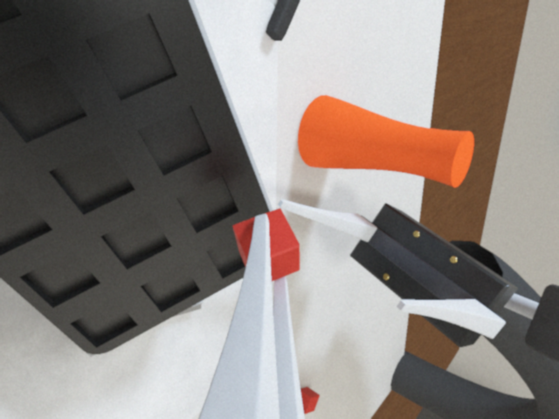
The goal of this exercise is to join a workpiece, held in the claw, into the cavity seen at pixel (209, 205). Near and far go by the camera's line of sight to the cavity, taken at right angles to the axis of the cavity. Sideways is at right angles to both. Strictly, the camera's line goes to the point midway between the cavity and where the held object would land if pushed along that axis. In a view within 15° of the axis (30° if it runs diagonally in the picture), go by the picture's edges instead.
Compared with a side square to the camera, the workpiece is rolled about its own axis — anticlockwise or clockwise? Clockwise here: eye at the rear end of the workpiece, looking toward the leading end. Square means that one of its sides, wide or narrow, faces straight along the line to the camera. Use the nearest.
clockwise

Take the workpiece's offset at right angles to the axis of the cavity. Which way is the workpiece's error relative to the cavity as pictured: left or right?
Right

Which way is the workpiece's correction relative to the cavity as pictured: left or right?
Left

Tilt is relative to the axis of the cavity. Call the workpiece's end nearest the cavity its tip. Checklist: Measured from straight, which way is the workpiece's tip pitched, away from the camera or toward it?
The tip is pitched 15° toward the camera.

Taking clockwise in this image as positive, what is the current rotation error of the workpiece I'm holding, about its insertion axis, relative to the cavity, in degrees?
+6°

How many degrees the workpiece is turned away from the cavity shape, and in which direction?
6° clockwise

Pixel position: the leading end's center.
(258, 229)

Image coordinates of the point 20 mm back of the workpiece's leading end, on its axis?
(276, 268)

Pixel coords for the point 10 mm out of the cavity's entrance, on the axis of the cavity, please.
(215, 217)

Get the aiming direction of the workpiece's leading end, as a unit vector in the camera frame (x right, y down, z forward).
[-0.39, -0.74, 0.55]

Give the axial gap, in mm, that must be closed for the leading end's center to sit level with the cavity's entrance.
26.7 mm

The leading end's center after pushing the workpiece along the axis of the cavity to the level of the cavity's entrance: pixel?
(237, 197)

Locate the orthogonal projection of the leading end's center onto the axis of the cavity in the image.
(227, 238)
